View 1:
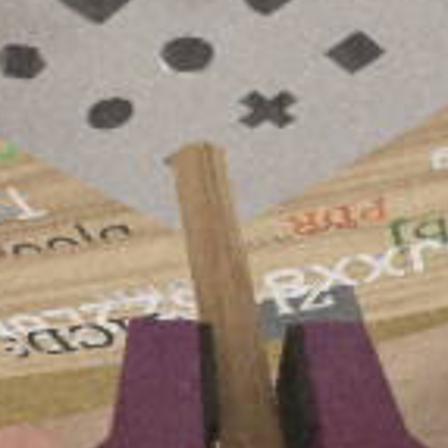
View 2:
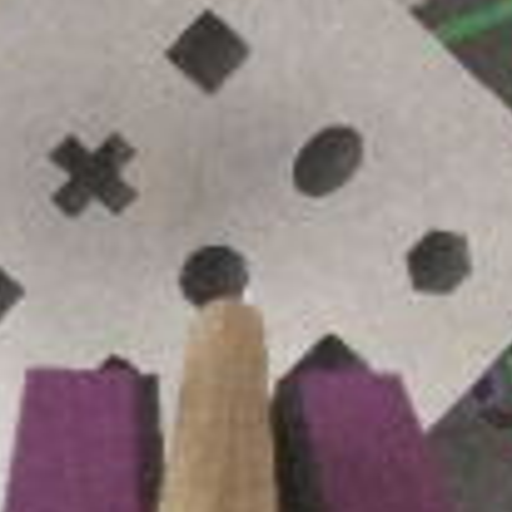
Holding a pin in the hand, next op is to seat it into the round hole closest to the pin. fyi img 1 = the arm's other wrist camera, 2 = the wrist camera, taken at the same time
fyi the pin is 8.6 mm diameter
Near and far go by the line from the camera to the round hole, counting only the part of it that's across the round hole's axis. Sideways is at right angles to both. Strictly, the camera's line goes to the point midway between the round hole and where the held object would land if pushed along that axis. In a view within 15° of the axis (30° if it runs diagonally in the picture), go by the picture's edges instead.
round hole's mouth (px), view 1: (187, 56)
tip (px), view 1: (198, 156)
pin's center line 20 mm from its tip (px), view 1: (220, 272)
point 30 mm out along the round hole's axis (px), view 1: (190, 200)
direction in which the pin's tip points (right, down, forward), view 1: [-0.11, -0.81, 0.57]
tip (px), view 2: (227, 335)
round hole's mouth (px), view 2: (215, 280)
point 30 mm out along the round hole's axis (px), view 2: (250, 368)
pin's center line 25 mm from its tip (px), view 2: (224, 399)
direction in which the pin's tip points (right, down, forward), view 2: [0.18, -0.03, 0.98]
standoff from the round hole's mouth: 21.3 mm
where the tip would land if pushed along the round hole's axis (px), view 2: (204, 276)
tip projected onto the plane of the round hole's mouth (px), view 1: (195, 59)
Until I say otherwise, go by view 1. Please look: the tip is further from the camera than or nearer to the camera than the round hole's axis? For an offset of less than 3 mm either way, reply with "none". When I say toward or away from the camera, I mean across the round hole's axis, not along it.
none
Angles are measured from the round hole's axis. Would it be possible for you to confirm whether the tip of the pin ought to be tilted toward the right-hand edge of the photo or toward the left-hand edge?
It ought to be tilted toward the right-hand edge.
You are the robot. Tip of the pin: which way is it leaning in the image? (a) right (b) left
b
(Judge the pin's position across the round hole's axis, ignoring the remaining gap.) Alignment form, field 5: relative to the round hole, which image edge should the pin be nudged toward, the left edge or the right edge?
Left edge
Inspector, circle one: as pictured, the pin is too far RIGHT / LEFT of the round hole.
Right
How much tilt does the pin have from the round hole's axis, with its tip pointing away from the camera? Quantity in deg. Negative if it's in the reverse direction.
-7
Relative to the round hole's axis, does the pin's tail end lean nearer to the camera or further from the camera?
further
